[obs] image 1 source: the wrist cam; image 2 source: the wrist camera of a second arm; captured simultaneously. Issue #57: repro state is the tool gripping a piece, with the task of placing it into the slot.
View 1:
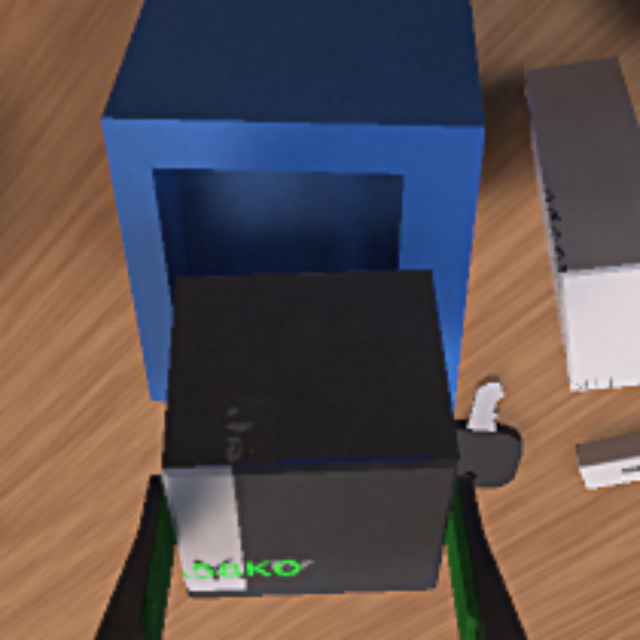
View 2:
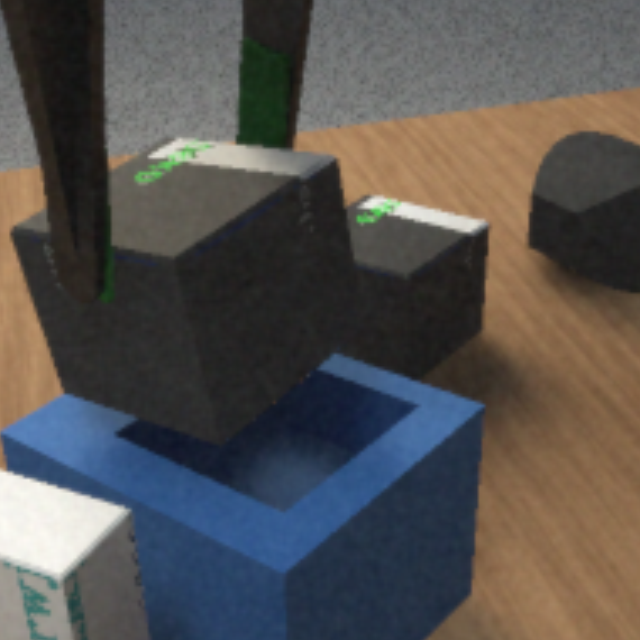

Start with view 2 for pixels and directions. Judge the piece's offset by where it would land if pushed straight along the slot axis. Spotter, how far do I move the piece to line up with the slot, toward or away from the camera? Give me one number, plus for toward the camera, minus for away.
+1.8 mm

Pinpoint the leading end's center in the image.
[213, 364]

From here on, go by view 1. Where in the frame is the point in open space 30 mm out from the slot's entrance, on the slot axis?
[263, 408]

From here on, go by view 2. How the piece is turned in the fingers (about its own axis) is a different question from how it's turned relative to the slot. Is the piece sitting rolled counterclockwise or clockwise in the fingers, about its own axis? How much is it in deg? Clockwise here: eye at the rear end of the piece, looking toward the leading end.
0°

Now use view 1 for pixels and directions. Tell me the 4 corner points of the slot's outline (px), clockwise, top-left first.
[151, 167], [403, 174], [395, 346], [176, 338]

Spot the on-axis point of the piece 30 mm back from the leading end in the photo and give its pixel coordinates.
[311, 520]

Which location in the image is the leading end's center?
[305, 345]

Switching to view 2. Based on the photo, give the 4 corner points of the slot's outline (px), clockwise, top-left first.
[112, 434], [252, 345], [420, 405], [283, 513]

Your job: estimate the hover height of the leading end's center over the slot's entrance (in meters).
0.0111 m

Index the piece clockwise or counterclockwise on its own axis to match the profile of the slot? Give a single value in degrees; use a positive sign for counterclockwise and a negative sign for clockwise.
1

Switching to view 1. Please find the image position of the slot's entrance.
[281, 262]

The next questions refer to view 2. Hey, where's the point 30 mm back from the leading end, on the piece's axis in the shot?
[174, 206]

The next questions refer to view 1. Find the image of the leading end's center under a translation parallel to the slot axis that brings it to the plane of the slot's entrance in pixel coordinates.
[309, 296]

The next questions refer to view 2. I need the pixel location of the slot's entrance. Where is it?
[266, 419]

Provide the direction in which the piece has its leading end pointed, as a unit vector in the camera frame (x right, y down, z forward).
[0.21, 0.81, 0.55]

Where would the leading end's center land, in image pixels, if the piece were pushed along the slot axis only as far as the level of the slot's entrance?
[217, 417]

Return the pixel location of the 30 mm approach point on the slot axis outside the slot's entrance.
[258, 267]
